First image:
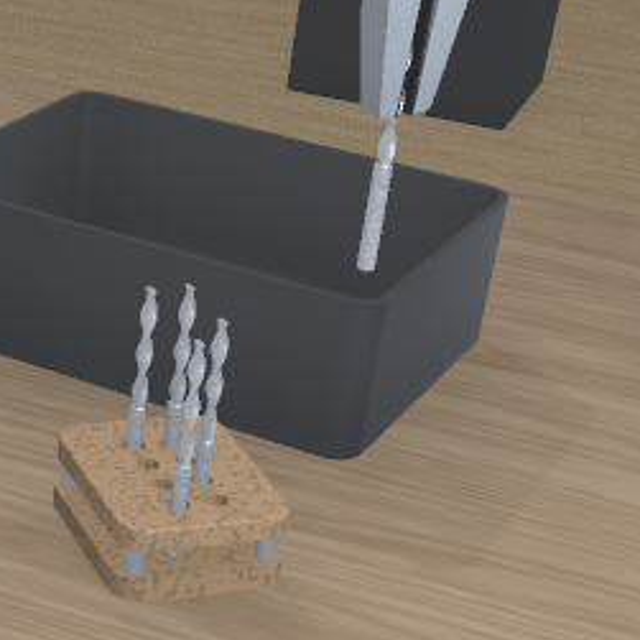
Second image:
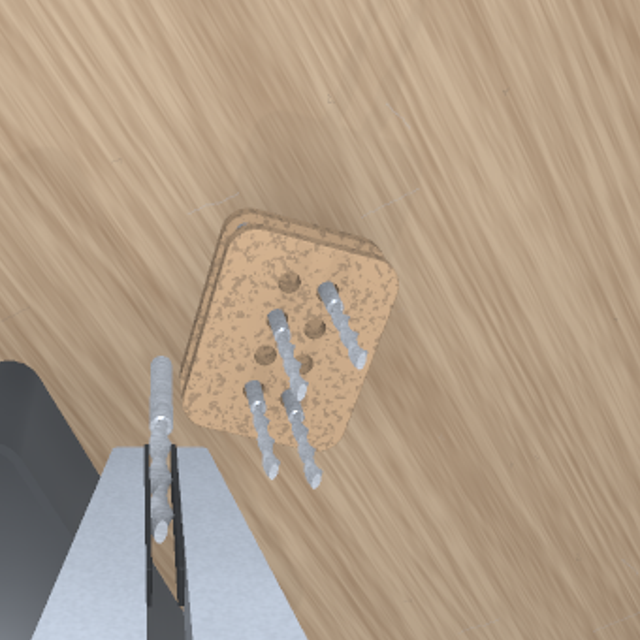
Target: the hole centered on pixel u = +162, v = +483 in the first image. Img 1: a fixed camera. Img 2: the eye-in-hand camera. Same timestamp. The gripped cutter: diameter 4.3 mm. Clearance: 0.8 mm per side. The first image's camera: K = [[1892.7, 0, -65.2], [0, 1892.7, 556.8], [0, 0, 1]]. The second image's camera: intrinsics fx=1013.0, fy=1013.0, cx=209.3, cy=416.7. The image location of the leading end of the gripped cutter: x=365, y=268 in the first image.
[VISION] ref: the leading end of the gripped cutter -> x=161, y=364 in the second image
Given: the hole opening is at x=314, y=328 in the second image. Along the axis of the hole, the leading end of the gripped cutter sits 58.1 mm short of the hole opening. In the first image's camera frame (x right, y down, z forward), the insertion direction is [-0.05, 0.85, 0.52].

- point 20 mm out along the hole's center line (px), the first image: x=171, y=414
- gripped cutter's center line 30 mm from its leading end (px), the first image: x=386, y=149
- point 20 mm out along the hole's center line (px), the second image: x=327, y=359
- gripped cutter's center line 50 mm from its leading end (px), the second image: x=161, y=498
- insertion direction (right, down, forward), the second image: [-0.06, -0.45, 0.89]
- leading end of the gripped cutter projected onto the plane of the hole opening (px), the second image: x=156, y=272
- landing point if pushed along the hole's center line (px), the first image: x=328, y=476
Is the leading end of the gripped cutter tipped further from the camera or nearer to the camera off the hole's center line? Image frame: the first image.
nearer
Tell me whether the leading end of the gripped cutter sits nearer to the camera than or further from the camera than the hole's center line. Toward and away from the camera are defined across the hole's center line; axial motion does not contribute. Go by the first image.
further
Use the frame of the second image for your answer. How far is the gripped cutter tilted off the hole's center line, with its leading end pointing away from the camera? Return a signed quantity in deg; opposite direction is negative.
-1
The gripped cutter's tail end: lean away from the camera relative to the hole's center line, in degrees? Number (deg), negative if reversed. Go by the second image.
1
